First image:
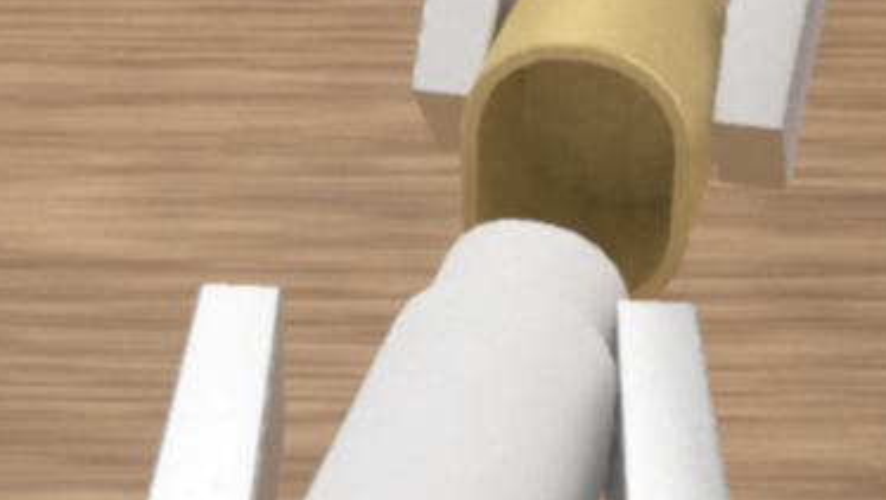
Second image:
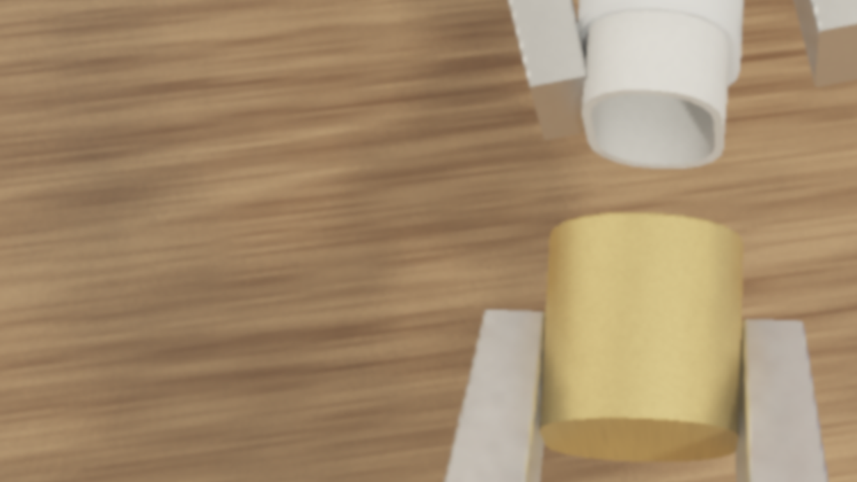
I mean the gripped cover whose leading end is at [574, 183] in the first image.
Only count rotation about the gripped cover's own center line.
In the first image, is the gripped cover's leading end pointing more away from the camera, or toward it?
Toward
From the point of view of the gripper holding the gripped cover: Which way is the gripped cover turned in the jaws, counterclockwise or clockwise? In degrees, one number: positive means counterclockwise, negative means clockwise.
2
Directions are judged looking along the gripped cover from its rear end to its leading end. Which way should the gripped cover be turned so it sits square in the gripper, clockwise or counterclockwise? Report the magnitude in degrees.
Clockwise, 2°
